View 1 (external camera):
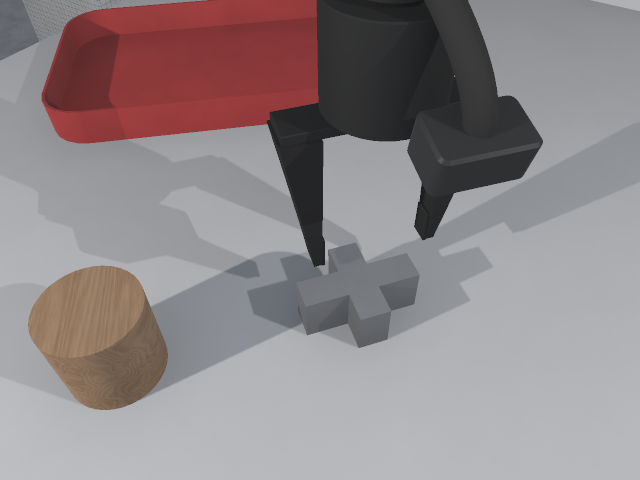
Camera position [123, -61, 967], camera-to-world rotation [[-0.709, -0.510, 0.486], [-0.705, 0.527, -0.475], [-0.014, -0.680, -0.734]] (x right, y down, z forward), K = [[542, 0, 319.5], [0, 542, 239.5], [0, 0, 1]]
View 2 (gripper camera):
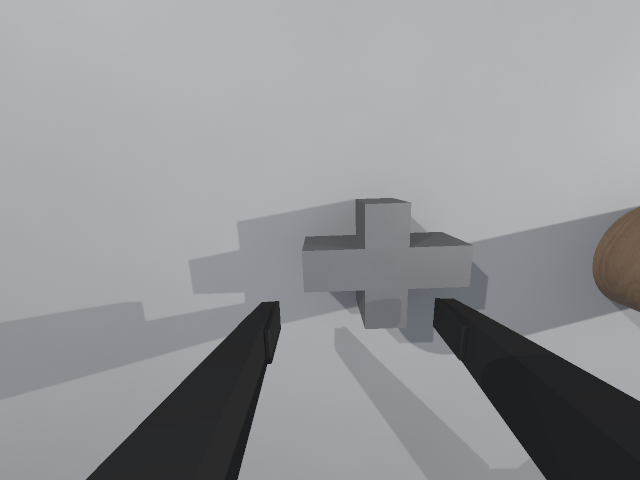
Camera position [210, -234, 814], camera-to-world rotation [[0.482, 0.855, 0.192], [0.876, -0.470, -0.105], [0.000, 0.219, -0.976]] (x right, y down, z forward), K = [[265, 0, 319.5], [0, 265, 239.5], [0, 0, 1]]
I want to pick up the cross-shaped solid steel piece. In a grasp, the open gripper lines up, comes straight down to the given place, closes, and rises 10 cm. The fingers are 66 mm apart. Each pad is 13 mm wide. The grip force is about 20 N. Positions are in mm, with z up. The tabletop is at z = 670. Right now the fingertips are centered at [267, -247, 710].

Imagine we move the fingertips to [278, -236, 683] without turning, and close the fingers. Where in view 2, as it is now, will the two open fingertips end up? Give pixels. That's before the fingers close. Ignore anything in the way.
[316, 298] and [440, 295]

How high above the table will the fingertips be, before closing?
13 mm

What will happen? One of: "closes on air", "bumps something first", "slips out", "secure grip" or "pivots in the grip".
secure grip

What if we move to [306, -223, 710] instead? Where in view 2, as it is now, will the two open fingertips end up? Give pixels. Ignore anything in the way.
[370, 361] and [517, 358]

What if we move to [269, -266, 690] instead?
[256, 316] and [385, 313]

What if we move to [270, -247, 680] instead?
[291, 292] and [412, 290]
